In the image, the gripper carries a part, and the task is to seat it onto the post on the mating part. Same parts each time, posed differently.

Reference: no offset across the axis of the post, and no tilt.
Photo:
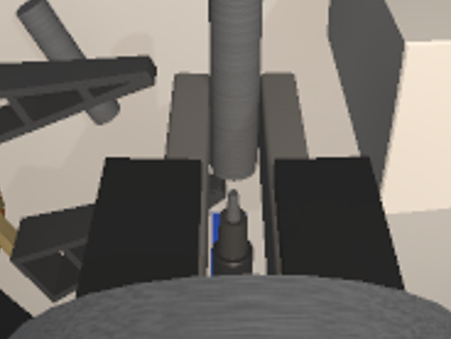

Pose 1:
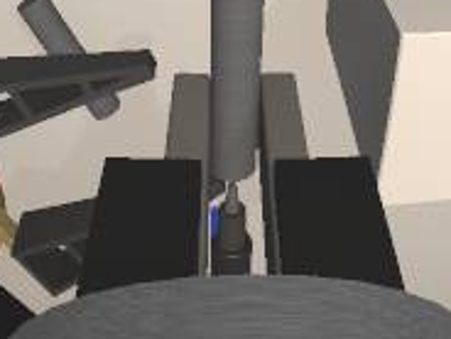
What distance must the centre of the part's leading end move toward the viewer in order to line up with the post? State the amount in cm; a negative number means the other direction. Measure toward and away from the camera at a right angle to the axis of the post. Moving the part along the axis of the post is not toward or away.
-0.34
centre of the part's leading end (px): [232, 167]
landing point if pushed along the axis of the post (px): [232, 193]

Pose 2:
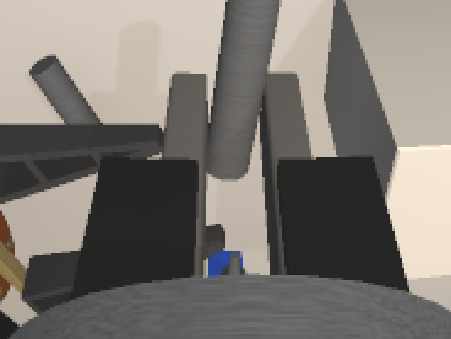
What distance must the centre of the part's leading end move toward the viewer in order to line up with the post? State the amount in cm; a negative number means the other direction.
0.01
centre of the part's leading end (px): [225, 166]
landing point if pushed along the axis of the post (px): [221, 254]

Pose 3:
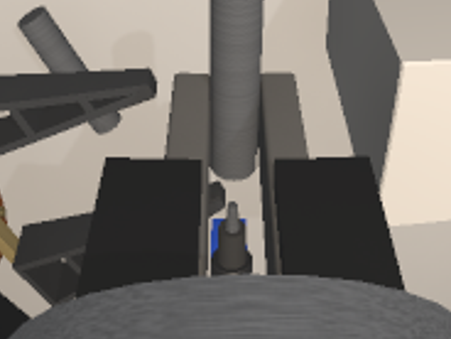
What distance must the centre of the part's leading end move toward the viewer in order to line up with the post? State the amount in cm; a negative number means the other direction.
0.00
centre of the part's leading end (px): [233, 166]
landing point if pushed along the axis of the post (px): [232, 204]
